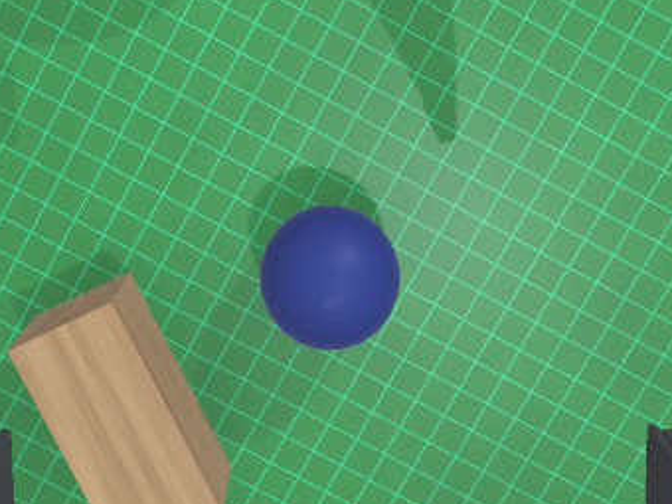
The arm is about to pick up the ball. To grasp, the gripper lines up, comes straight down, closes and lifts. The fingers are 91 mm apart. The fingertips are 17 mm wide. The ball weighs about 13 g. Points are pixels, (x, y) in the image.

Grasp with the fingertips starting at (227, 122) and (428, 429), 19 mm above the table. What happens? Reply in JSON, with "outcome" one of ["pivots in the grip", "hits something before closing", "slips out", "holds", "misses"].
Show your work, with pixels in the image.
Way in: clear.
The fingers overlap it by 16 mm from their tips.
Width at the pads: 33 mm
Once gripped, the pads press on it about 10° from head-on.
Weight: about 13 g
Center of mass: (329, 276), 0 mm horizontally from the middle of where it's gripped
The pads can hold that.
Answer: {"outcome": "holds"}
